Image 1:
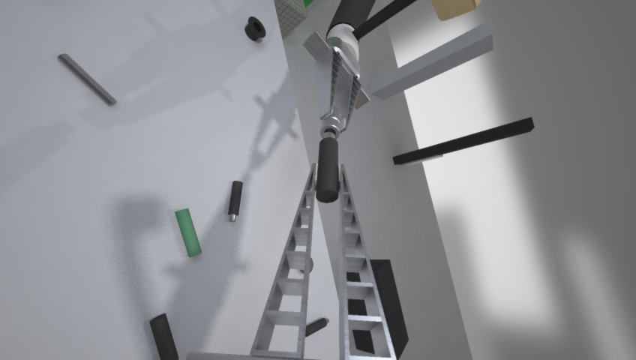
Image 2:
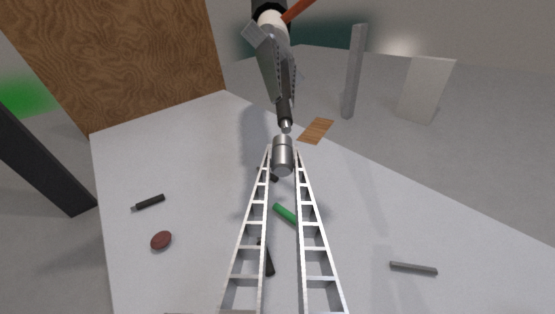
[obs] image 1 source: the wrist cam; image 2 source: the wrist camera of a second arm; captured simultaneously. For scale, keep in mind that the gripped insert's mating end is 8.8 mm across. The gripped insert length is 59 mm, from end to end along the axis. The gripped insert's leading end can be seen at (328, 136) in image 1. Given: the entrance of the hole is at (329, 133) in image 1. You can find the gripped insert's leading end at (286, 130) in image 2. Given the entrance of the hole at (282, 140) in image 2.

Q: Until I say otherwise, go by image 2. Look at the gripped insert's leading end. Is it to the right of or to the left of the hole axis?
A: right

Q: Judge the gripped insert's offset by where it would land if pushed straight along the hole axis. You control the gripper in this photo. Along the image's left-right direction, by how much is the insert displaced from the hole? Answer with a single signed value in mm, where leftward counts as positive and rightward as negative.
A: -3.5 mm

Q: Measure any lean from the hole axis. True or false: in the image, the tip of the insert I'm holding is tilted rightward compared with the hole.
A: True

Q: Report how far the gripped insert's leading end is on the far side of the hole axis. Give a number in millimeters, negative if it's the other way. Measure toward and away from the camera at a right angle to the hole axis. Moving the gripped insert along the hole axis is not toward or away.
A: -2.7

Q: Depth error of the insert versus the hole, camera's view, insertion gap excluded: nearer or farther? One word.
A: nearer
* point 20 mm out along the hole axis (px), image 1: (328, 148)
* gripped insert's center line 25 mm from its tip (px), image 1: (328, 158)
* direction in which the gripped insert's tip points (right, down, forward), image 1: [0.05, -0.77, 0.64]
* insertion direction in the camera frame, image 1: [0.10, -0.72, 0.69]
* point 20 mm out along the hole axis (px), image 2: (282, 125)
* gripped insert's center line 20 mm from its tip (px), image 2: (284, 116)
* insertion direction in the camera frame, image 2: [-0.02, 0.76, -0.65]
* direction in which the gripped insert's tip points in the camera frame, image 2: [0.07, 0.76, -0.65]
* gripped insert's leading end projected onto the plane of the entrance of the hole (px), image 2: (286, 138)
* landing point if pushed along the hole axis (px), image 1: (329, 129)
